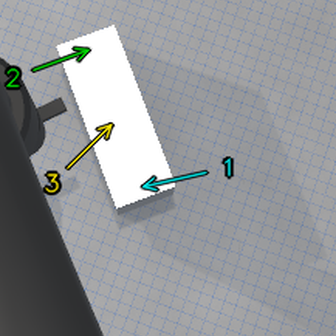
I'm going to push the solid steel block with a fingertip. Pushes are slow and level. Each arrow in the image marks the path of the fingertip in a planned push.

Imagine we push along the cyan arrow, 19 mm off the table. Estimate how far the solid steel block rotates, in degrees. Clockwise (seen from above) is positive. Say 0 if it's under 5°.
23
